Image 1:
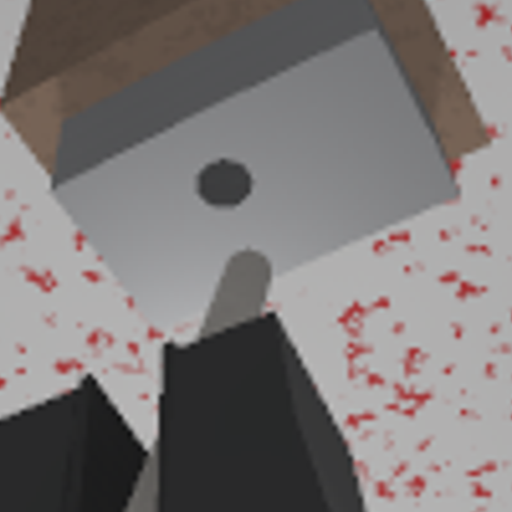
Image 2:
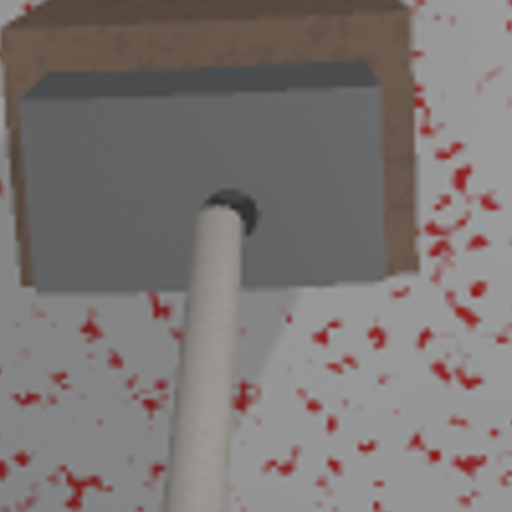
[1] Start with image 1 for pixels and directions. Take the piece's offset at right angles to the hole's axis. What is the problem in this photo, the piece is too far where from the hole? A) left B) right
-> B
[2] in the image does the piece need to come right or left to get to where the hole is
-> left
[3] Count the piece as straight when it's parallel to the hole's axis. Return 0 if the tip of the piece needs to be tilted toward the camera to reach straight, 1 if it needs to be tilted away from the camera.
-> 0
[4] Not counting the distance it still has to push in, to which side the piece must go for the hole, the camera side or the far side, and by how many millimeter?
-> To the camera side, 2.7 mm.
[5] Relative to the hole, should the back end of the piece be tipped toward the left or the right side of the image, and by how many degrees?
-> Toward the right side, 7 degrees
